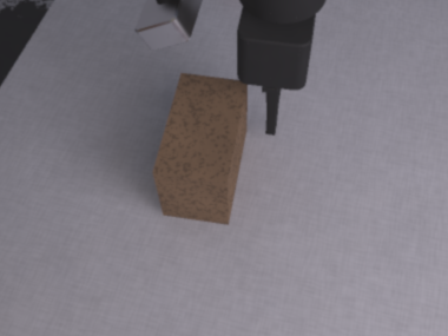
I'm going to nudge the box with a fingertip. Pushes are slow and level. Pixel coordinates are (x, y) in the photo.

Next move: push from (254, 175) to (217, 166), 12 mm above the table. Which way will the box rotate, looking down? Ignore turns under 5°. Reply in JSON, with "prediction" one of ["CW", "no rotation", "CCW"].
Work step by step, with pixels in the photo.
In the photo, it goes mostly left.
The center of mass is at (204, 149). Projected to the push's height, it's at (206, 164).
The push's line passes through the center of mass.
Pushing left, through the center of mass, slides it with almost no turn.
Answer: {"prediction": "no rotation"}
